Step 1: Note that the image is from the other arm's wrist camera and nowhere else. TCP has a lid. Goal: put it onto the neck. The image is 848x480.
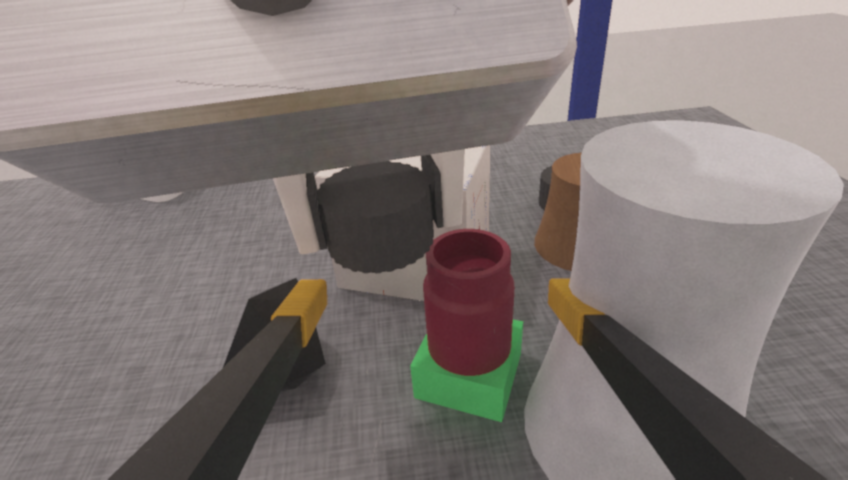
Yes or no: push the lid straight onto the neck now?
No. Move the lid 32 mm right and 4 mm away from the camera. Then guide it straight on.
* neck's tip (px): [467, 250]
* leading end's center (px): [381, 239]
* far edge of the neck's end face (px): [463, 228]
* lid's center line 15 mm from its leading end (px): [375, 204]
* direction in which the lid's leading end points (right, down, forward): [0.07, 0.81, 0.58]
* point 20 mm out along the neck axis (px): [467, 205]
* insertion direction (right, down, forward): [0.06, 0.82, 0.56]
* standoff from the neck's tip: 11 mm
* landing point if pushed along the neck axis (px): [384, 263]
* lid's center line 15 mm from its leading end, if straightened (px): [376, 203]
